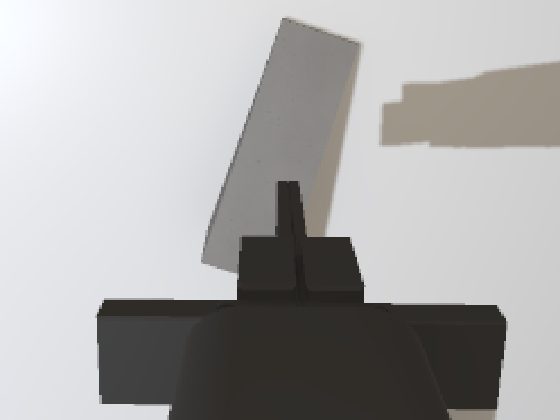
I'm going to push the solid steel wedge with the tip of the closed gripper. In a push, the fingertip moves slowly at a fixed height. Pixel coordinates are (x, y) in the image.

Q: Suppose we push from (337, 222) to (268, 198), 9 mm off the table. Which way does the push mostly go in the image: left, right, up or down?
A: left

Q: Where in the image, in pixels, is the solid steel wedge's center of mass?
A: (270, 174)

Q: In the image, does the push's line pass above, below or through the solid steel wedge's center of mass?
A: Below it

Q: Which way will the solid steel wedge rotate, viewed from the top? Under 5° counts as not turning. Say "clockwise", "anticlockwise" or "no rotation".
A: clockwise
